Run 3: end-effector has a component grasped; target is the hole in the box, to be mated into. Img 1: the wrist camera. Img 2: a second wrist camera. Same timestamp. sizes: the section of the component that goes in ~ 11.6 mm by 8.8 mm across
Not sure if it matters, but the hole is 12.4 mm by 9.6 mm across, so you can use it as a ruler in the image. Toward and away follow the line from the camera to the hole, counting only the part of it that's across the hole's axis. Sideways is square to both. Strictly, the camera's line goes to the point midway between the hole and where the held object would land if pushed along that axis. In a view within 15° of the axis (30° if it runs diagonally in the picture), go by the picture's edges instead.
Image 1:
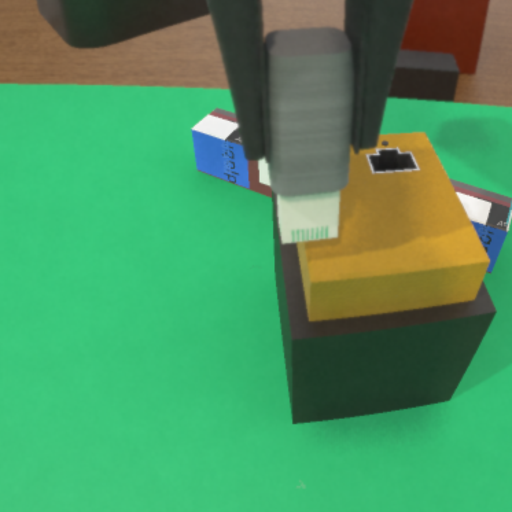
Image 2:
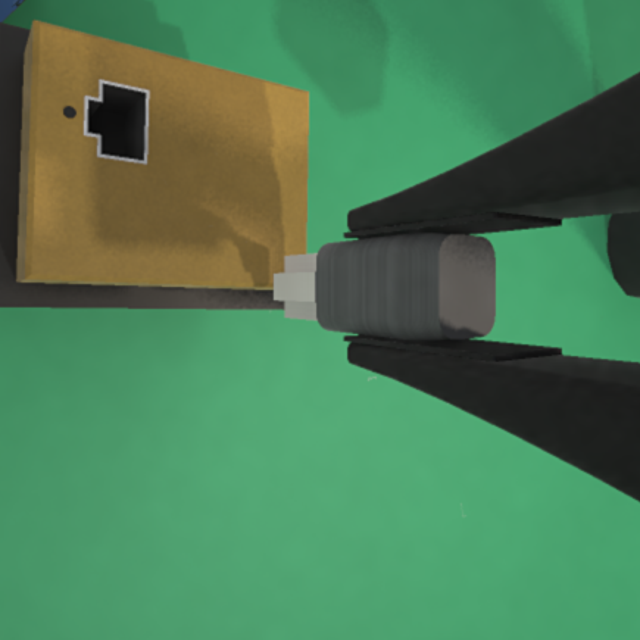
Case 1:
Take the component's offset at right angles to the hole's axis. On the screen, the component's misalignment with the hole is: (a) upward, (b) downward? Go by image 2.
(b) downward
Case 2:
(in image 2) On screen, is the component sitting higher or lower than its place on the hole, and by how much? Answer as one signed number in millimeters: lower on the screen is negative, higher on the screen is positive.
-38.4 mm
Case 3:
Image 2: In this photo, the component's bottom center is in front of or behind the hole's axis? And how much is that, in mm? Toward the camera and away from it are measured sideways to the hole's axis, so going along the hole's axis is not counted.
16.7 mm behind
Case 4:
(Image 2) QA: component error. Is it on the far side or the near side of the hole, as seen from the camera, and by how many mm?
Far side, 16.7 mm
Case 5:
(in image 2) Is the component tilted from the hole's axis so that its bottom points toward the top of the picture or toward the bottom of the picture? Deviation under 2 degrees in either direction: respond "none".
none
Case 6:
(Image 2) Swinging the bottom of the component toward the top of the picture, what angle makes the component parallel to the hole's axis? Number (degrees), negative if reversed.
-1
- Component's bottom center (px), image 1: (307, 229)
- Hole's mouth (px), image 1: (392, 162)
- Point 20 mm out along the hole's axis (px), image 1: (401, 100)
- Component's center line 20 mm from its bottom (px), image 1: (307, 155)
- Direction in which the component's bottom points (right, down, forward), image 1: [0.00, 0.79, 0.61]
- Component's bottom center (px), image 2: (298, 286)
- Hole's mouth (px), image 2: (123, 122)
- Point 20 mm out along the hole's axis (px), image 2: (157, 87)
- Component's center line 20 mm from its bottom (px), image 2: (360, 286)
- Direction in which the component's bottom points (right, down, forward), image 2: [-0.57, 0.00, 0.82]
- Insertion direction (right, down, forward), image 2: [-0.56, 0.02, 0.83]
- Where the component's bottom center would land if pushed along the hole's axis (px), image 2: (278, 287)
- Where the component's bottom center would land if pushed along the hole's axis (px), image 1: (306, 255)
